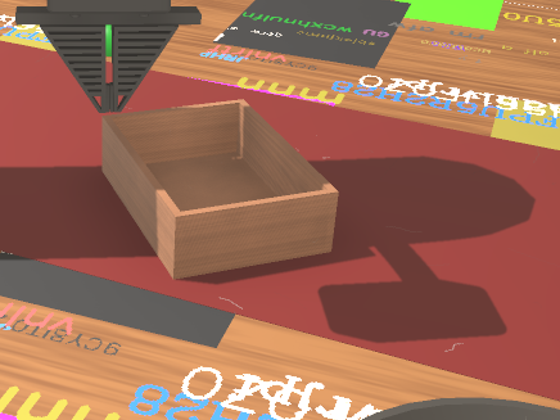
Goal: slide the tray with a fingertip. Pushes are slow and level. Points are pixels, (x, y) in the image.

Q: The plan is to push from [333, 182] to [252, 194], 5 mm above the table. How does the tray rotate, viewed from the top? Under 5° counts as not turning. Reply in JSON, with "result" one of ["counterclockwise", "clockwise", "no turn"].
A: {"result": "no turn"}
